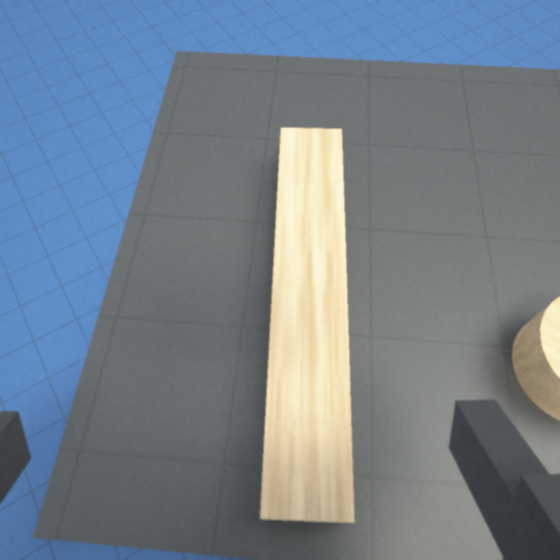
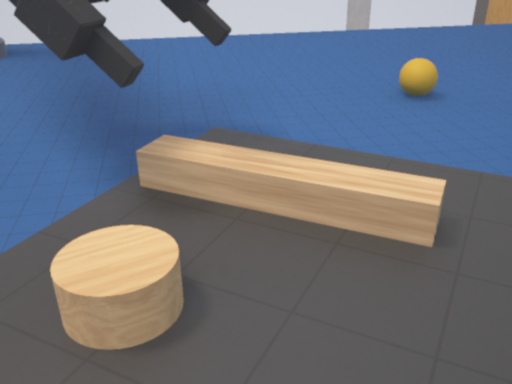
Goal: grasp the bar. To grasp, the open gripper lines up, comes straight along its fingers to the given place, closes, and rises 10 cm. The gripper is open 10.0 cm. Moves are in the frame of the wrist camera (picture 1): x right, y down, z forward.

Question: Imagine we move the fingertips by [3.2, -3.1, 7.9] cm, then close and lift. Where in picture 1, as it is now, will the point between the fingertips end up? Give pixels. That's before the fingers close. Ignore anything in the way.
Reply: [333, 289]

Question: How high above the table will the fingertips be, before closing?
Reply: 1.8 cm

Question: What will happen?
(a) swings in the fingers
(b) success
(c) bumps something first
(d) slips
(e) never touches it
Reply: b
